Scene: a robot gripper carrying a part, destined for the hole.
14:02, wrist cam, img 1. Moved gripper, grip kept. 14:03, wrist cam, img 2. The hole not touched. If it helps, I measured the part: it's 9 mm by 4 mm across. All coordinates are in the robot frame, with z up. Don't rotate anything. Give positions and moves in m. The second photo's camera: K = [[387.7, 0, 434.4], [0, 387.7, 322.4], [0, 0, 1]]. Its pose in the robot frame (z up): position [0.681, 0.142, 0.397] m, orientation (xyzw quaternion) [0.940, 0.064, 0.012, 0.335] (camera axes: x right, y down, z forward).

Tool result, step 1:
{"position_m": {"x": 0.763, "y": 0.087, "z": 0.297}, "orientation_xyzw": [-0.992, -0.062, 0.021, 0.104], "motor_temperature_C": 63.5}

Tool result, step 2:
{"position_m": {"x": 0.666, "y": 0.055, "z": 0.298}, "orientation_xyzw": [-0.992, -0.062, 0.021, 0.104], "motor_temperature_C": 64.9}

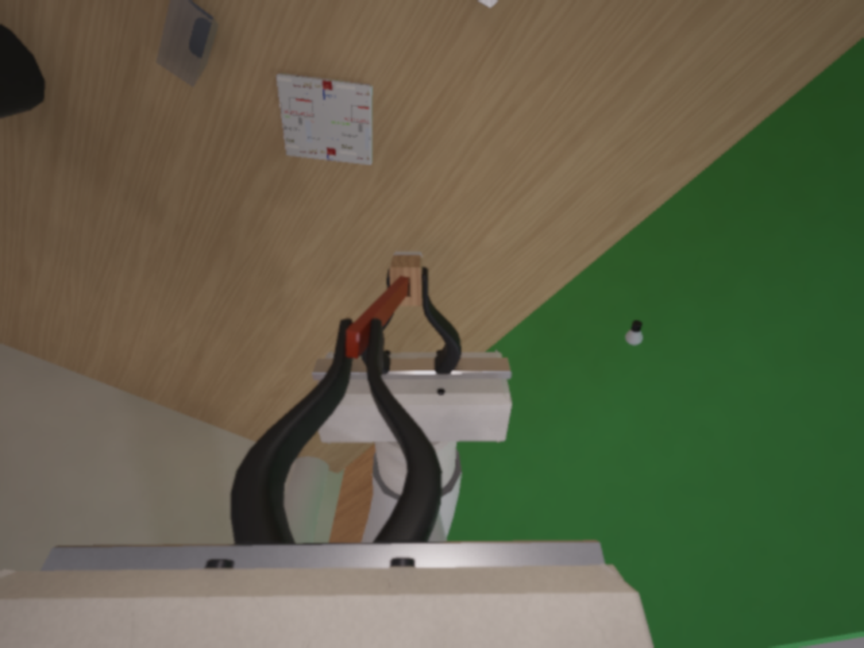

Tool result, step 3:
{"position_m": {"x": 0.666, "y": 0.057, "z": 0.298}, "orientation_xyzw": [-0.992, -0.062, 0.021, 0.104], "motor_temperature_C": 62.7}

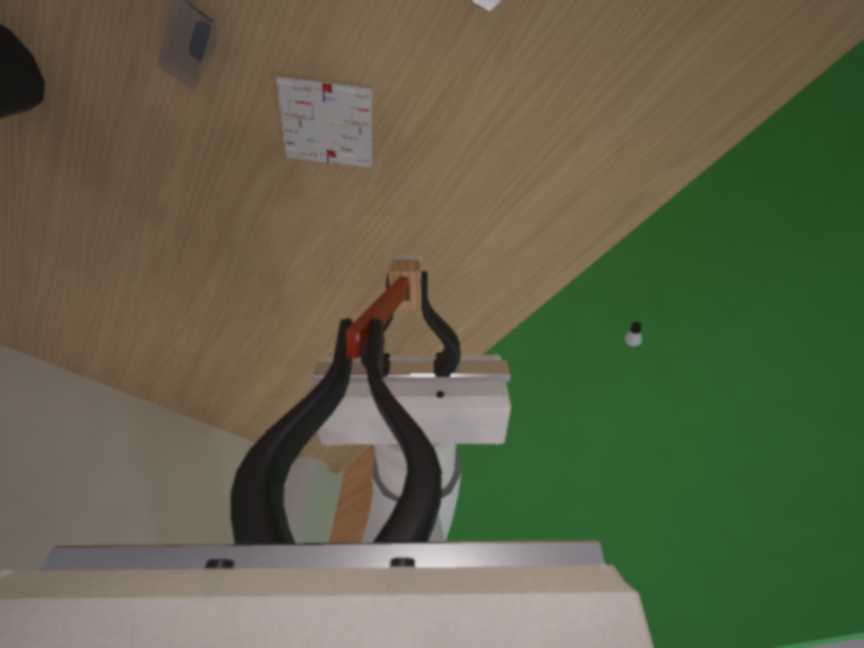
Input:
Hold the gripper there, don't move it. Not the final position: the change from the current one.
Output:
{"x": 0.000, "y": 0.000, "z": 0.000}
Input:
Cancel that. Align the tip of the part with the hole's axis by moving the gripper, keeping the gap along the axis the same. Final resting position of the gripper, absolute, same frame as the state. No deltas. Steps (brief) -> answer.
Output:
Now at {"x": 0.666, "y": 0.057, "z": 0.298}
Move by {"x": 0.001, "y": -0.004, "z": 0.001}
x: 0.666 + 0.001 = 0.667
y: 0.057 - 0.004 = 0.053
z: 0.298 + 0.001 = 0.299
So: {"x": 0.667, "y": 0.053, "z": 0.299}
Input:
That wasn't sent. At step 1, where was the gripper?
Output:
{"x": 0.763, "y": 0.087, "z": 0.297}
